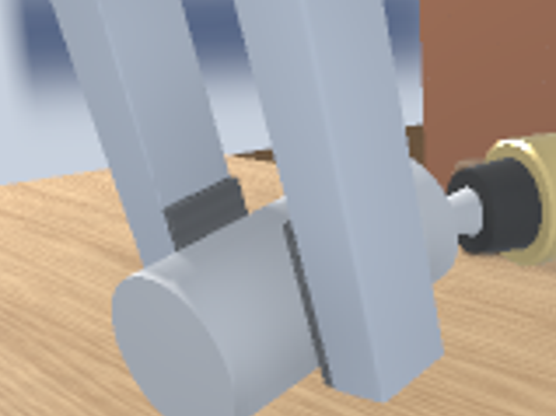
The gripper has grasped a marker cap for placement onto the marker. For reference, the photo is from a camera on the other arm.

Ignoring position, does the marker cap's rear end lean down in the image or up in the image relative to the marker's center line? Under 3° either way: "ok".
down

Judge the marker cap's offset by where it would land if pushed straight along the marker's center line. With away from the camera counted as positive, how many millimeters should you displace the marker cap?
3 mm

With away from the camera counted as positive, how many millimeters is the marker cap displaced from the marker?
-3 mm

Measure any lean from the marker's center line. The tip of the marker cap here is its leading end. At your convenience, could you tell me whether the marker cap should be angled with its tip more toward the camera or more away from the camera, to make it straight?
Toward

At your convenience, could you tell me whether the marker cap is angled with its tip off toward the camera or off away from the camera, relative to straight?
Away
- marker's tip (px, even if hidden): [438, 217]
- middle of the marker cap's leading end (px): [401, 217]
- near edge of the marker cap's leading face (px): [451, 202]
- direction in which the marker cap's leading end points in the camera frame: [0.58, -0.37, 0.73]
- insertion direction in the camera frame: [0.82, -0.13, 0.55]
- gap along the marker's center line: 7 mm
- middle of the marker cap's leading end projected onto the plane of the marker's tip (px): [448, 208]
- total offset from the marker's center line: 3 mm
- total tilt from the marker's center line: 22°
